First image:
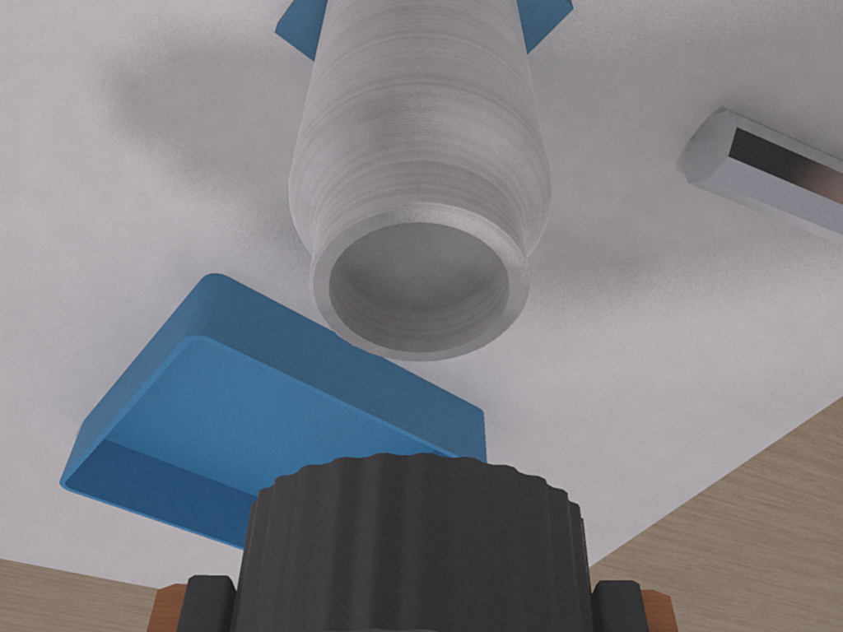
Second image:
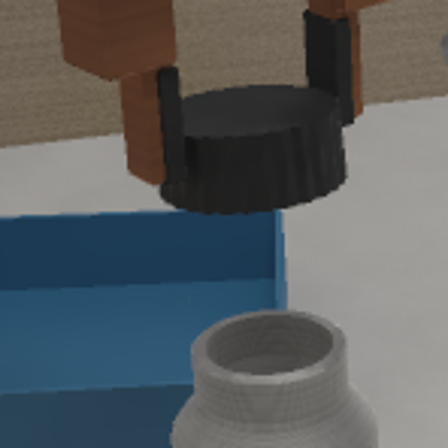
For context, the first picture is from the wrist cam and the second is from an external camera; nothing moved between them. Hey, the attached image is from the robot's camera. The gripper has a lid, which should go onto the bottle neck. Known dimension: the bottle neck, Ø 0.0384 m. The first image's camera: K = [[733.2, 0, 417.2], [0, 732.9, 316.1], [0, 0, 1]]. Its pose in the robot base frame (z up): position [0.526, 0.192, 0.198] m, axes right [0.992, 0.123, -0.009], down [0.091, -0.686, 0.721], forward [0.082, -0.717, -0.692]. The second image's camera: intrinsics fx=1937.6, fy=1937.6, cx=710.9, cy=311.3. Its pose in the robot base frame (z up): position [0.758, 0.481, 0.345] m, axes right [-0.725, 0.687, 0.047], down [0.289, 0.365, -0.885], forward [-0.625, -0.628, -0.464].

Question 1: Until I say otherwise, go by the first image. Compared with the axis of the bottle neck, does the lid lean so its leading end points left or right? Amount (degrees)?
right, 1 degree
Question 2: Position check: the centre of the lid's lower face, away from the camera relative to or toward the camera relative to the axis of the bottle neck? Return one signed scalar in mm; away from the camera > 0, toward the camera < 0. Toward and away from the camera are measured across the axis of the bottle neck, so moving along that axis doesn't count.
1.9
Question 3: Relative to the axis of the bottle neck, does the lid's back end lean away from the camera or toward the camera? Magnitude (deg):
away, 7 degrees
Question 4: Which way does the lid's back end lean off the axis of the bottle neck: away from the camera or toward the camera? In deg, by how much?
away, 7 degrees
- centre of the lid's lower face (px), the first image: (416, 526)
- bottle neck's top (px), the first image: (419, 293)
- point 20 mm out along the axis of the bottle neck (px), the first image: (418, 383)
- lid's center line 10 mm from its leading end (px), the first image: (414, 603)
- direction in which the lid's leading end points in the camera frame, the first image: [0.03, -0.80, 0.60]
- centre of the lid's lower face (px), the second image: (254, 184)
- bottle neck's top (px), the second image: (269, 344)
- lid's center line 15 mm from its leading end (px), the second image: (246, 124)
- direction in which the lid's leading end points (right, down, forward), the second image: [0.03, 0.92, 0.38]
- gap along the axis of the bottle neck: 43.2 mm
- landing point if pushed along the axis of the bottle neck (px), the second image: (265, 341)
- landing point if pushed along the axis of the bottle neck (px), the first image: (418, 301)
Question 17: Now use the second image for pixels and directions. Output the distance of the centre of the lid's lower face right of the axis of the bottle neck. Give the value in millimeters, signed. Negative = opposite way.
-1.1
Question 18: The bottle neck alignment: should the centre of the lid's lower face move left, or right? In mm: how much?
right, 1.1 mm
